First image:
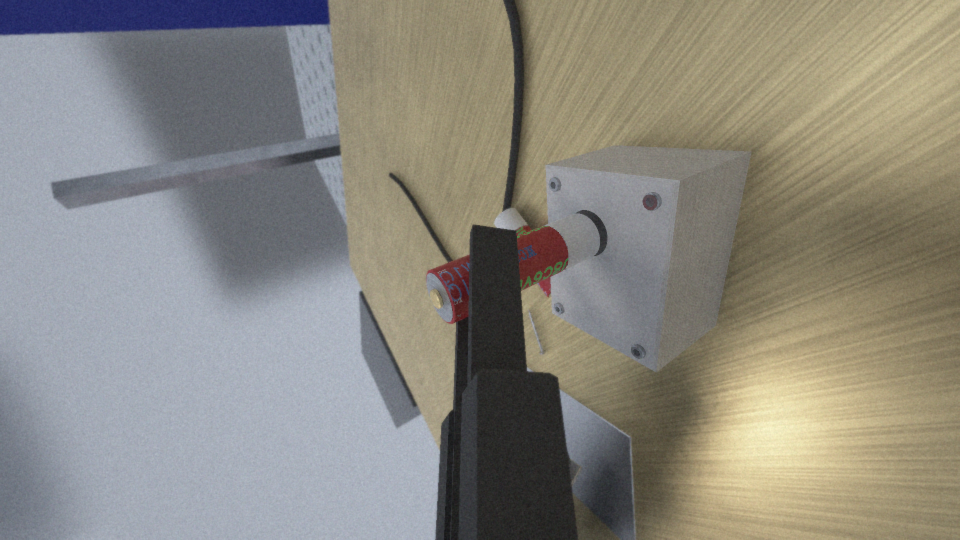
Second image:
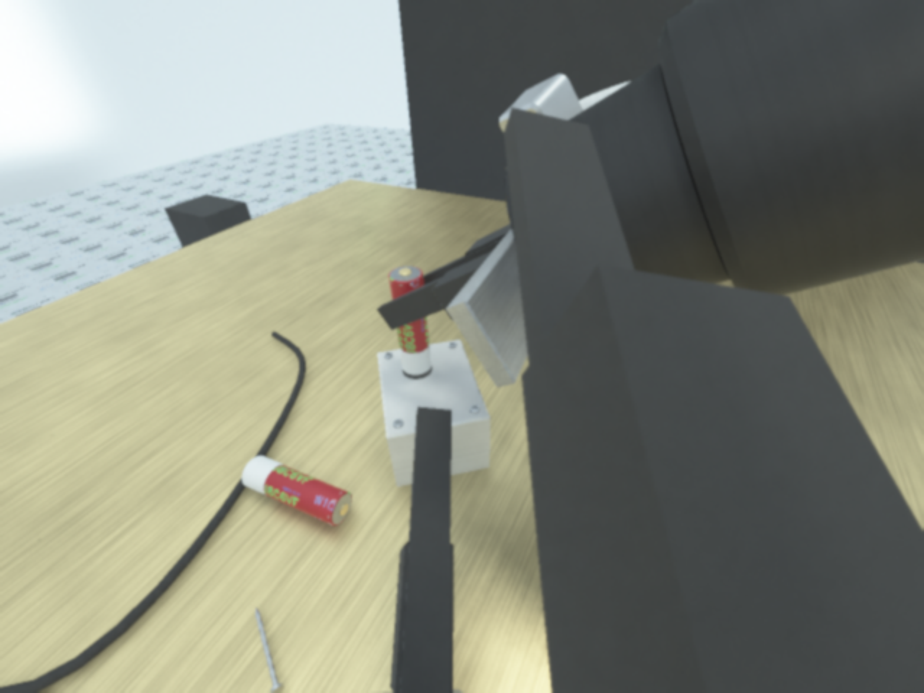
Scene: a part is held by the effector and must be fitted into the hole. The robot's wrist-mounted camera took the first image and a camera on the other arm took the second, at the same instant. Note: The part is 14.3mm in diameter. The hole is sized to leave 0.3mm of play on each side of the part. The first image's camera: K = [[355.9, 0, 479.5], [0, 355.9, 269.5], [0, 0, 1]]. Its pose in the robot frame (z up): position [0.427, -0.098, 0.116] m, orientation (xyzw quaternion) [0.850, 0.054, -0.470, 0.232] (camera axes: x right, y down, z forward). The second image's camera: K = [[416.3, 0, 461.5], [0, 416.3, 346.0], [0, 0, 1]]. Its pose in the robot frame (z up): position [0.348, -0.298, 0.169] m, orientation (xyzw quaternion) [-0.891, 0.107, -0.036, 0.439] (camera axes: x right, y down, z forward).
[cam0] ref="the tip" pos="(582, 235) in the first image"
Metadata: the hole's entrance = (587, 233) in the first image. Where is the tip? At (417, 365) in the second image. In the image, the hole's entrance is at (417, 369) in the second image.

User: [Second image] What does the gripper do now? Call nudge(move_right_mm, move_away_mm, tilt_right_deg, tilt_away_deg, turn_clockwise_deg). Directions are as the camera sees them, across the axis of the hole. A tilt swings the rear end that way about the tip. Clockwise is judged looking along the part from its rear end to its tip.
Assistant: nudge(0.0, 0.0, 0, 0, 0)
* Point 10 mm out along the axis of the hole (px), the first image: (564, 243)
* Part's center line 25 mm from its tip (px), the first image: (518, 263)
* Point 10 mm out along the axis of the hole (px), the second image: (415, 353)
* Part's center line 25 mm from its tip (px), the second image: (411, 323)
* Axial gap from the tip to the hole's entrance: 2 mm
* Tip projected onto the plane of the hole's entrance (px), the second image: (417, 369)
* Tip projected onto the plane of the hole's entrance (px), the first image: (587, 233)
